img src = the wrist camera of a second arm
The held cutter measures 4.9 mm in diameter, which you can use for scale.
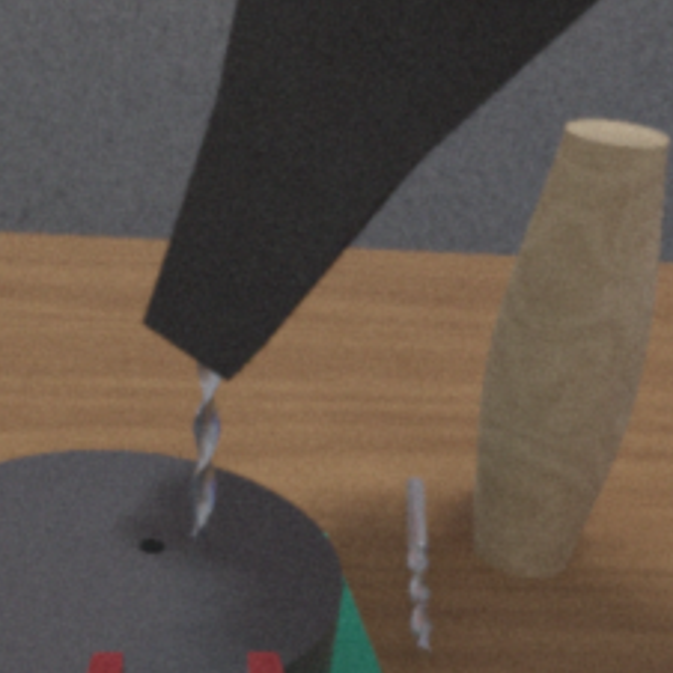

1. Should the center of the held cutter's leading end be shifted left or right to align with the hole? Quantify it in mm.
left, 8.4 mm
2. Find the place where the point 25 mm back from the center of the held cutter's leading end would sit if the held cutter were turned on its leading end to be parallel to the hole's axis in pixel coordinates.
(210, 414)
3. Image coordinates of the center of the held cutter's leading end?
(199, 536)
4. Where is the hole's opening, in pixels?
(152, 546)
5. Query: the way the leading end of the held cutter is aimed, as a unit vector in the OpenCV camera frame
[-0.05, 0.91, 0.40]
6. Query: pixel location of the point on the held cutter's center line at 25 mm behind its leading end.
(207, 409)
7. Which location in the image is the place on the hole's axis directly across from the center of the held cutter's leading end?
(153, 533)
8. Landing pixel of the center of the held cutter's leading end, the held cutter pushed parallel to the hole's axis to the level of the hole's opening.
(198, 549)
